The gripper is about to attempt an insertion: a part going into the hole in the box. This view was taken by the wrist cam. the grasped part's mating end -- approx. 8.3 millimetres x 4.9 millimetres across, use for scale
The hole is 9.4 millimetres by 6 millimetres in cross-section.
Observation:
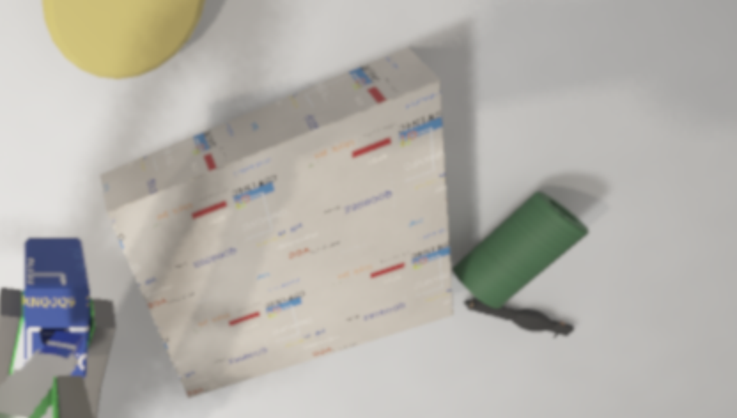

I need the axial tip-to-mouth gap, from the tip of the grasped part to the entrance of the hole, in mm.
7 mm

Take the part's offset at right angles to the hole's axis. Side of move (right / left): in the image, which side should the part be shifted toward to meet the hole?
Left

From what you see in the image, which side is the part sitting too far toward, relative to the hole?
The right

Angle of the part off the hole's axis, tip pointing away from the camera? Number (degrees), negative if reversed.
+5.5

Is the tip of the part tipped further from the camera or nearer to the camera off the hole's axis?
further

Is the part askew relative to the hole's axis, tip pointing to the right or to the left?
right

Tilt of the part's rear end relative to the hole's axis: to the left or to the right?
left

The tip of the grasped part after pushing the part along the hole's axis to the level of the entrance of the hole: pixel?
(69,329)

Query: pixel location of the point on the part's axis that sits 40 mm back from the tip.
(18,404)

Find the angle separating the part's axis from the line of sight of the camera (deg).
30.5 degrees

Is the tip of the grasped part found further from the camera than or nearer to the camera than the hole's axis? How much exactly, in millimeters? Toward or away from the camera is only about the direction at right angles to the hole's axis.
nearer, 2 mm

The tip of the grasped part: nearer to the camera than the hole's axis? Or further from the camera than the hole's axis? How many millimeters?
nearer, 2 mm

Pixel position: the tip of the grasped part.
(70,340)

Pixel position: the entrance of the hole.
(54,336)
